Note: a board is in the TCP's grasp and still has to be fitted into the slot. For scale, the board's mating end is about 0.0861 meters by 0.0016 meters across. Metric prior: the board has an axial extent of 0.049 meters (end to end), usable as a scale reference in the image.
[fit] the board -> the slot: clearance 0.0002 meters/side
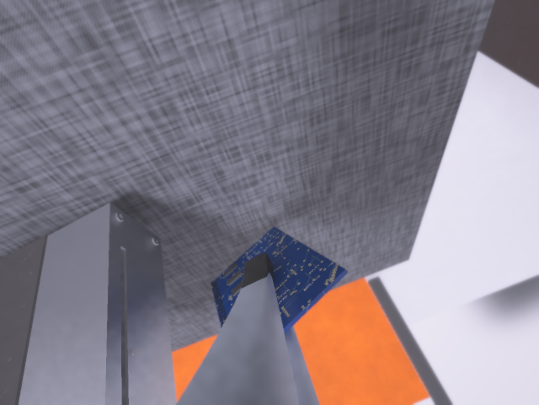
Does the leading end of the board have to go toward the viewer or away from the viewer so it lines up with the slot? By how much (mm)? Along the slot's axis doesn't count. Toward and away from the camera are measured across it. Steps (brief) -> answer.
Leading end at x=219, y=317, slot at x=124, y=350
Gap along the axis ≈ 23.4 mm
Pushed straight in, it lands at x=173, y=339
Its miss has a component of 49.5 px away from the viewer
Scale that way ≈ 1.54 px/mm
Offset = 49.5 / 1.54 = 32.1 mm
Answer: 32.1 mm toward
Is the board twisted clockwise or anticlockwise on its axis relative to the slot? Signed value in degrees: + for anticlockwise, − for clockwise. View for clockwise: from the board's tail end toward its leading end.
-38
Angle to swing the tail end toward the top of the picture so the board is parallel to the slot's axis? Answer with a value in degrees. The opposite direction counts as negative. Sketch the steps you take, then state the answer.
Leading end at x=219, y=317
30 mm back along its center line: x=270, y=270
If it were straight, that would be at x=280, y=288
The difference has a component of 21.0 px toward the top of the picture
At about 2.34 px/mm, that's 21.0 / 2.34 = 9.0 mm
Its tail end leans asin(9.0 / 30) = 17° that way, so its leading end points toward the bottom of the picture
Answer: -17
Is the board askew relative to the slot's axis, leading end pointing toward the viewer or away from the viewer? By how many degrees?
10° toward
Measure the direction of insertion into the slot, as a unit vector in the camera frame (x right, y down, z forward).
[-0.89, 0.45, 0.10]
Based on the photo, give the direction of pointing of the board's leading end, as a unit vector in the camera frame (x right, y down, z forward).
[-0.74, 0.65, -0.14]
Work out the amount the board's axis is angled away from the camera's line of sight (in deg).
78
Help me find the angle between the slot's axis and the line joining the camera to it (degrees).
53
